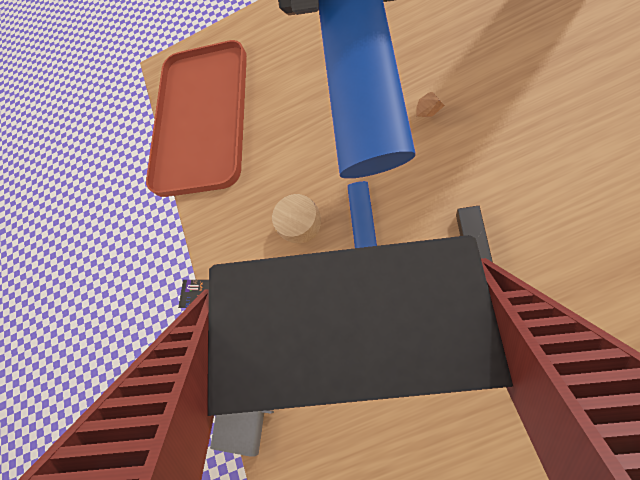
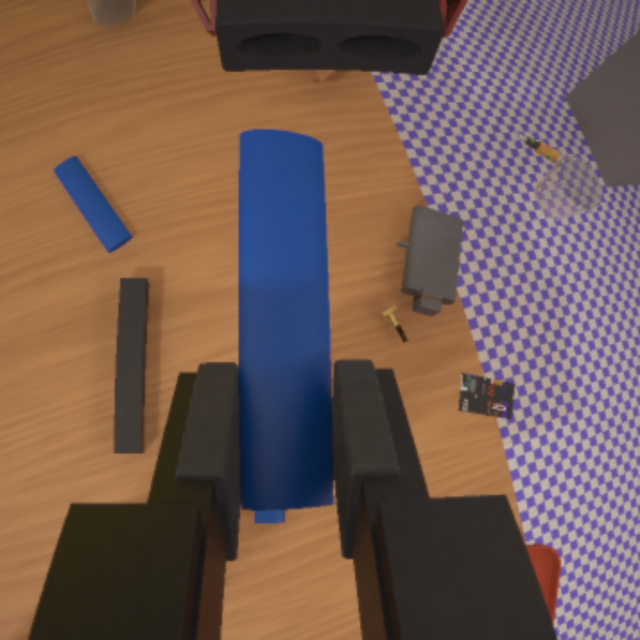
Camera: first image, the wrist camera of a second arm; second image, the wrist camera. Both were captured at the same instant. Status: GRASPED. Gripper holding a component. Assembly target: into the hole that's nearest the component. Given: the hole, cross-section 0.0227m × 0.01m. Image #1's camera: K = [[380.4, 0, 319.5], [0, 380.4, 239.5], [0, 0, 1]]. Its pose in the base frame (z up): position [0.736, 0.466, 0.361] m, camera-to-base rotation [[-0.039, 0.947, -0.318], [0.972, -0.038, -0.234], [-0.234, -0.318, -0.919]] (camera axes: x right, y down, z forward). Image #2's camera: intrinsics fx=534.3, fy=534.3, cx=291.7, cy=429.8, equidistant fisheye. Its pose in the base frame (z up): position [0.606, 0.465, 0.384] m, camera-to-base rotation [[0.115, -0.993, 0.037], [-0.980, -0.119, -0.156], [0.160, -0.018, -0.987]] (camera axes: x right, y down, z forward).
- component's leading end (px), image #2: [282, 140]
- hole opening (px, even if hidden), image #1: [395, 255]
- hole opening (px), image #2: [279, 45]
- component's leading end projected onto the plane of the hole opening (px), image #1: [392, 262]
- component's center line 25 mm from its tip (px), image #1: [364, 94]
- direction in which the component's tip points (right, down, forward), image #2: [-0.02, -1.00, 0.01]

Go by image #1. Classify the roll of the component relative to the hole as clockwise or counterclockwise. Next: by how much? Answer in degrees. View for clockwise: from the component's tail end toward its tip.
19 degrees clockwise

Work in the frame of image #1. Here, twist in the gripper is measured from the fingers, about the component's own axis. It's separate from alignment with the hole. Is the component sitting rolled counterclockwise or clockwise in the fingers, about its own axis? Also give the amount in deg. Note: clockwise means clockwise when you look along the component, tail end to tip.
19 degrees clockwise
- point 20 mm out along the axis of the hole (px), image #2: [280, 101]
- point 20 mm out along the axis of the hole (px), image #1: [383, 182]

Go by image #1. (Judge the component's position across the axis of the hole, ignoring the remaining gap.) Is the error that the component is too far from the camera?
Yes

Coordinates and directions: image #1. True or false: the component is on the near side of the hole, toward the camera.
False
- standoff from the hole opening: 28.4 mm
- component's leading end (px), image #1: [376, 165]
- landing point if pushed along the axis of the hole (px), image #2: [280, 57]
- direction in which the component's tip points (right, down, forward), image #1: [0.09, 0.93, -0.35]
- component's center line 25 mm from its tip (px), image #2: [283, 228]

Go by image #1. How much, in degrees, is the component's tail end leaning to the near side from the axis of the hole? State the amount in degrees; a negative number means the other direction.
0
